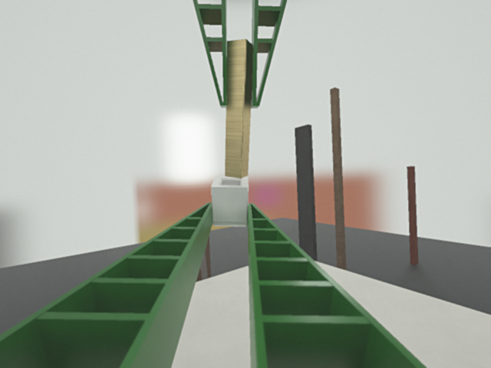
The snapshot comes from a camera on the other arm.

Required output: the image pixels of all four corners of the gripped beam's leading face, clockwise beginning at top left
(224, 176), (232, 173), (248, 175), (241, 178)
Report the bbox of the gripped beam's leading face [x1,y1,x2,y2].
[224, 173, 248, 178]
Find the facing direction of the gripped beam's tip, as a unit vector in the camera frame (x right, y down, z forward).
[-0.04, 0.97, 0.24]
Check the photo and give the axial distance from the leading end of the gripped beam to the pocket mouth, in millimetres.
6.1 mm
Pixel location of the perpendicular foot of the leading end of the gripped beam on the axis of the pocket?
(230, 171)
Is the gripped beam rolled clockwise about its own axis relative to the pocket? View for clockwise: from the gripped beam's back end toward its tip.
Yes
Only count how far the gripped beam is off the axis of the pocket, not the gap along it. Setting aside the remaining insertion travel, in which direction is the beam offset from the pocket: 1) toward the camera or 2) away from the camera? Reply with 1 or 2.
1
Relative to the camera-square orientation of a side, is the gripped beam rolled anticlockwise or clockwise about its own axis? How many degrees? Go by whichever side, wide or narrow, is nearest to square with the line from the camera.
Clockwise, 24.7 degrees
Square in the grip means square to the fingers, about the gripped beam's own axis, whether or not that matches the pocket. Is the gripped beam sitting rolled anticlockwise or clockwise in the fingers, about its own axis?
Clockwise
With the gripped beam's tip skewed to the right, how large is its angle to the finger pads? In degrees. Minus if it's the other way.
-1.9
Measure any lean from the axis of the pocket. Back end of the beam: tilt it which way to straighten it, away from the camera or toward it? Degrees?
Toward the camera, 4.6°
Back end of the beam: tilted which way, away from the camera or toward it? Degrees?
Away from the camera, 4.6°
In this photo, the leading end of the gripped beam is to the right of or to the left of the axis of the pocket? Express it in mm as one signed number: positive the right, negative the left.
3.2
